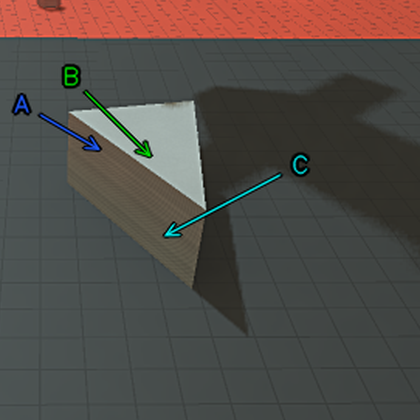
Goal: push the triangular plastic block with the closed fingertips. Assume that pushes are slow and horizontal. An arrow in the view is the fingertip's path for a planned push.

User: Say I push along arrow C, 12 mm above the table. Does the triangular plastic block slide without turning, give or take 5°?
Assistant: No.
